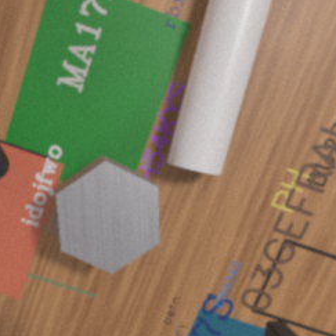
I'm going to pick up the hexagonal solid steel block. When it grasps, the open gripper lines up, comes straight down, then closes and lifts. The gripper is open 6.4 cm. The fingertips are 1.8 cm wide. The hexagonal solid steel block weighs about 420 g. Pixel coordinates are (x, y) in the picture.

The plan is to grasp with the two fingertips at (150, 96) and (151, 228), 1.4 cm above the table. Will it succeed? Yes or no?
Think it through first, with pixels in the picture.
Way in: a finger hits the hexagonal solid steel block at (139, 238).
Answer: No
